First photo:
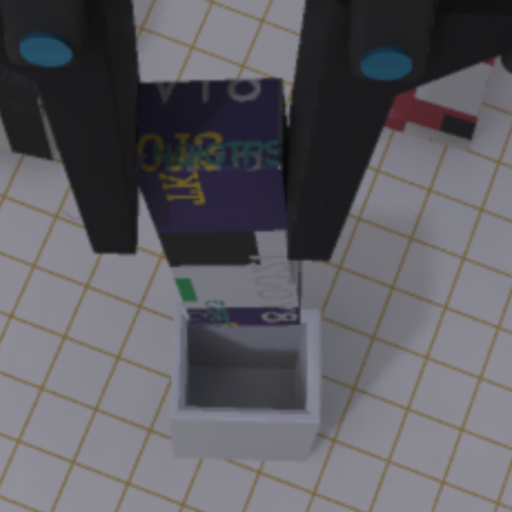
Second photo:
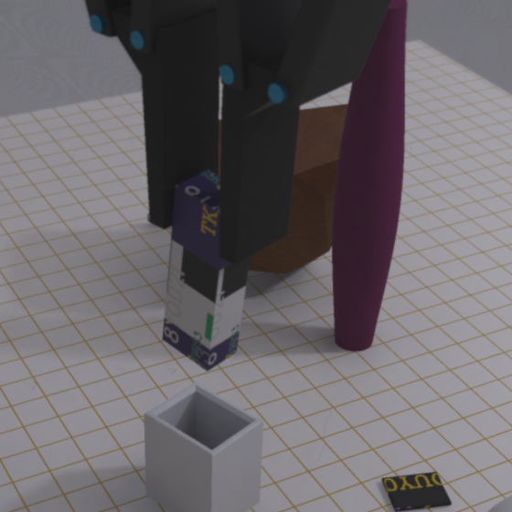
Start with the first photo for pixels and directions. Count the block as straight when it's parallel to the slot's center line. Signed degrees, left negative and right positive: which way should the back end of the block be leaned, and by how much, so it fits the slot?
+7°
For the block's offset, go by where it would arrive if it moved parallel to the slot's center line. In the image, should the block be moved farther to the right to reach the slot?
Yes
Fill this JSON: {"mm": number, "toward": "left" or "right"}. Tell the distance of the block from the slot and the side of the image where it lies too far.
{"mm": 1.4, "toward": "left"}
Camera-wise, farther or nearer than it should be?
Farther
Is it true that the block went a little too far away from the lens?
Yes
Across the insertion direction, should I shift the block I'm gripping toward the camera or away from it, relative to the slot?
I should shift it toward the camera.
